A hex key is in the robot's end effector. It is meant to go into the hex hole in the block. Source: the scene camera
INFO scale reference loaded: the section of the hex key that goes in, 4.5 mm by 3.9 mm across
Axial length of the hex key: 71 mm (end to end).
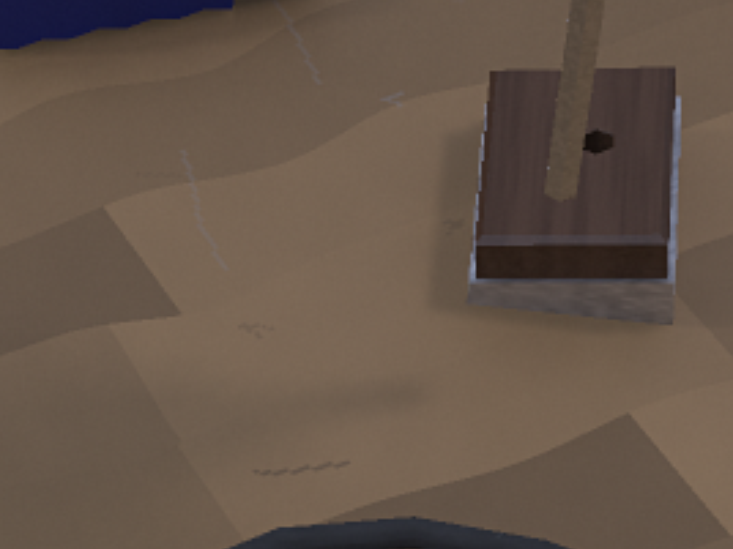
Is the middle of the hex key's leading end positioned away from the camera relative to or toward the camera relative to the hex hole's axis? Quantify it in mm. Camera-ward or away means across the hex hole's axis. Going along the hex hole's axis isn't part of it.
29.0 mm toward
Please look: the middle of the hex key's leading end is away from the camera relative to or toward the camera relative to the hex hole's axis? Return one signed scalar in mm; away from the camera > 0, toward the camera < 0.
-29.0
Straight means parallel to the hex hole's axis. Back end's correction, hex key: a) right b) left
b
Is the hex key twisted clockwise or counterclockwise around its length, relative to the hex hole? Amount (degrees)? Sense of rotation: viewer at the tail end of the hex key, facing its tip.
Hard to tell from this view: somewhere between 14° clockwise and 15° counterclockwise. A closer look or another angle would help.
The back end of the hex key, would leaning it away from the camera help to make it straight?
No
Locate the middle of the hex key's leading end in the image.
[560, 192]
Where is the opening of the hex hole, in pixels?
[596, 141]
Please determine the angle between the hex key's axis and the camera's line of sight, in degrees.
53
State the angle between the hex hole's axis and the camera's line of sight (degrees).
47
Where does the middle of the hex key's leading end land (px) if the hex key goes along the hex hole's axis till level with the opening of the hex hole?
[563, 292]
